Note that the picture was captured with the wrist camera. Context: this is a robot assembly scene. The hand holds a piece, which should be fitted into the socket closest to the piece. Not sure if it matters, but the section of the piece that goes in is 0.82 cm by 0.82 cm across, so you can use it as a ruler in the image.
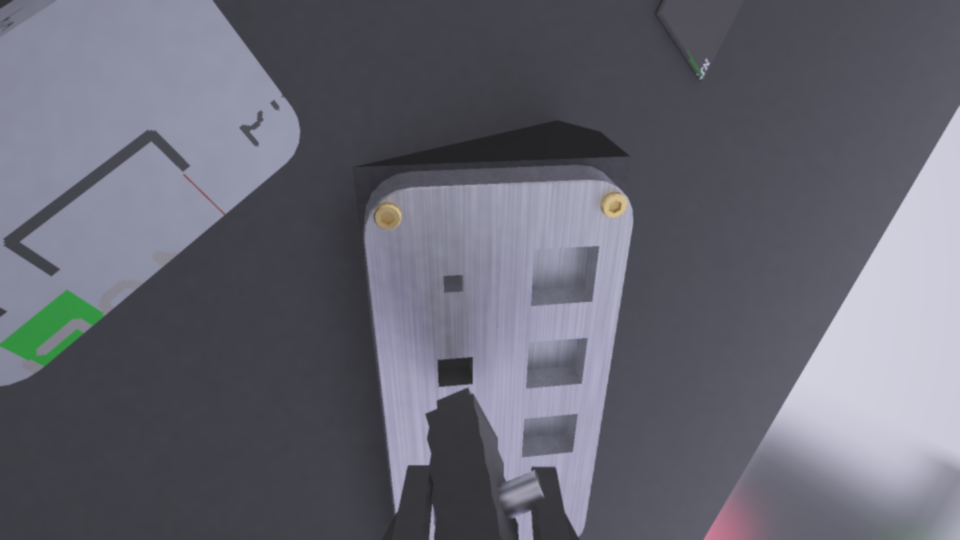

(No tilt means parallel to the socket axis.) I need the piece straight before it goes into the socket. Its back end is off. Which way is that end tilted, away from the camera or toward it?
Toward the camera.

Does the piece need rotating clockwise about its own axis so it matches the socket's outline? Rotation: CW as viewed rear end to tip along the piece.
Yes

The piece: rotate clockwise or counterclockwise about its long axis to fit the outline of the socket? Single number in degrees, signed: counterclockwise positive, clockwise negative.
-22.3

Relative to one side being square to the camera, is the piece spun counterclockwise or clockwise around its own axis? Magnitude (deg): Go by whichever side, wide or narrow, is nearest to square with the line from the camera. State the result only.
Counterclockwise, 16.4 degrees

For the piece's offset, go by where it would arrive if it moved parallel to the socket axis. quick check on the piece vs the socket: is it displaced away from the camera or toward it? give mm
away from the camera, 4.0 mm

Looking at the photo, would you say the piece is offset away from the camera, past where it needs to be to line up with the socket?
Yes

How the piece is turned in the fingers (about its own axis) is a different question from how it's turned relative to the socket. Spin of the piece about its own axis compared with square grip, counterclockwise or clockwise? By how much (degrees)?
Counterclockwise, 22.7 degrees

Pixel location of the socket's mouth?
(455, 372)

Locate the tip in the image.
(459, 405)

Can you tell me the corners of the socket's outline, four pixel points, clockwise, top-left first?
(437, 359), (473, 356), (473, 384), (438, 387)

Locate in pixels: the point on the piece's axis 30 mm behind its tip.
(475, 510)

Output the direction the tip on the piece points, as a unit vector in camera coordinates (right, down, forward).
[-0.14, -0.44, 0.89]

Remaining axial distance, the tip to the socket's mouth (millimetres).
7.3 mm

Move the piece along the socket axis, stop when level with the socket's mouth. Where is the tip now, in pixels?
(456, 384)
